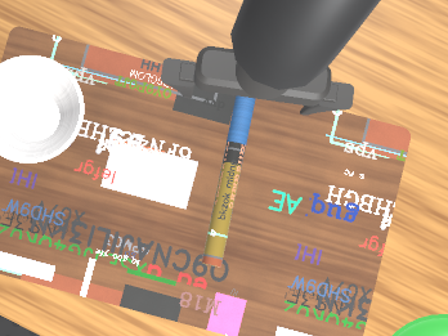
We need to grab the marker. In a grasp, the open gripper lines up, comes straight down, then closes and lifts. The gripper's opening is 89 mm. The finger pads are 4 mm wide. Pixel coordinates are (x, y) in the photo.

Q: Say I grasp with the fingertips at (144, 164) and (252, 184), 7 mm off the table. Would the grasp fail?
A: No
